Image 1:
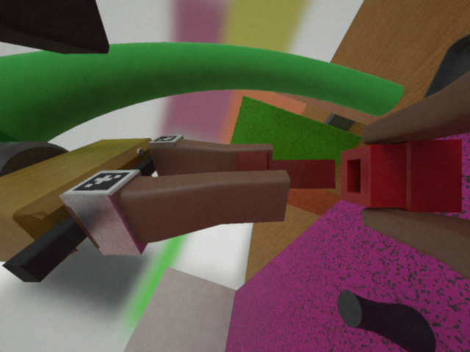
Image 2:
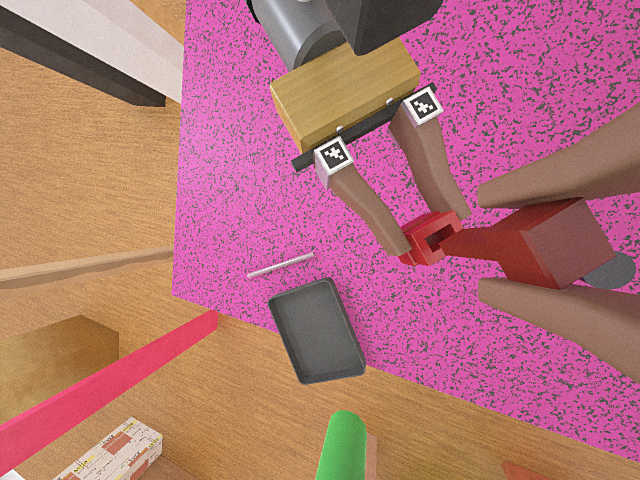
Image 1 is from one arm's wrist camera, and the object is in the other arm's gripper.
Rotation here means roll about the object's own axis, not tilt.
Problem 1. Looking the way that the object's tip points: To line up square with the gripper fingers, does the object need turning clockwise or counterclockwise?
Clockwise
